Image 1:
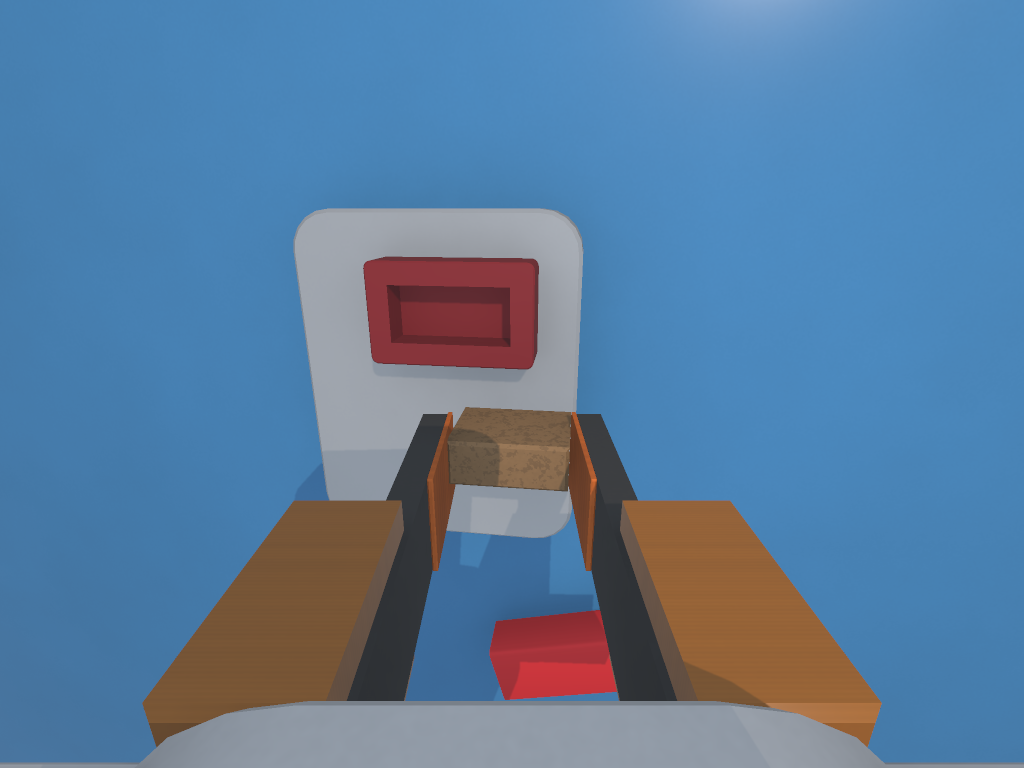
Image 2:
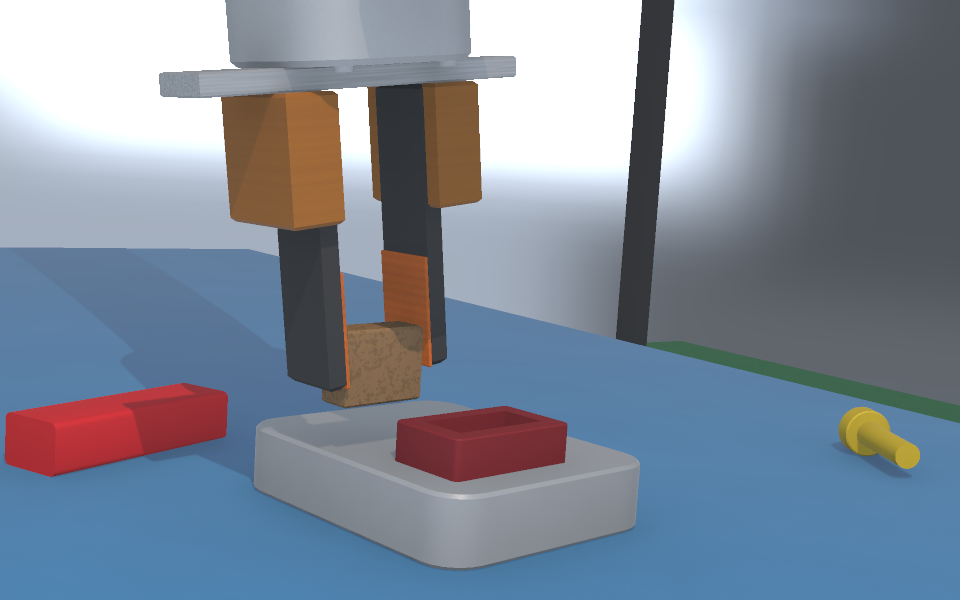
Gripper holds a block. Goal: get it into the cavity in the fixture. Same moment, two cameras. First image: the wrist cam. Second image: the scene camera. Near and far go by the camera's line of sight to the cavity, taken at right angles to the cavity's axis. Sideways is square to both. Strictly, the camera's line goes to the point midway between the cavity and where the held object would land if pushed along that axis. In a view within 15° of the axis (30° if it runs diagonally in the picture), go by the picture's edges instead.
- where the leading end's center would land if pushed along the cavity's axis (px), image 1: [519, 424]
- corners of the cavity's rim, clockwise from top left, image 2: [424, 421], [505, 410], [541, 421], [460, 433]
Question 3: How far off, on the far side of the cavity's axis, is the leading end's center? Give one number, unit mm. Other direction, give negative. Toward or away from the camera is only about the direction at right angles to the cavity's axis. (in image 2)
+9.4
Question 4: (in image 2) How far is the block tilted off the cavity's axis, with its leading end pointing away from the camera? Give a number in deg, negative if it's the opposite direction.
0
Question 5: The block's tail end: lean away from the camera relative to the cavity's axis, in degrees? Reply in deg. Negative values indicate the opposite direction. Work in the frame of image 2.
0
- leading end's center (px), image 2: [371, 400]
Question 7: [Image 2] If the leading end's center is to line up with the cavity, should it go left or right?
right
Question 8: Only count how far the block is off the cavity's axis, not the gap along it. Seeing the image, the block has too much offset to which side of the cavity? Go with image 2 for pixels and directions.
The left
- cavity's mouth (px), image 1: [448, 316]
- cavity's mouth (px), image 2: [483, 421]
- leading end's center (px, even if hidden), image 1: [518, 427]
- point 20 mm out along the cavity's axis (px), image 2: [488, 349]
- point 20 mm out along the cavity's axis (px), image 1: [424, 335]
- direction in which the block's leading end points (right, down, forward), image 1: [0.12, -0.32, 0.94]
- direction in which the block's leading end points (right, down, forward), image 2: [-0.06, 0.99, 0.13]
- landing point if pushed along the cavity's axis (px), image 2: [371, 407]
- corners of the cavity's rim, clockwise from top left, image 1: [386, 285], [510, 287], [510, 347], [391, 342]
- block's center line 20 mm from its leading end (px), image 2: [374, 329]
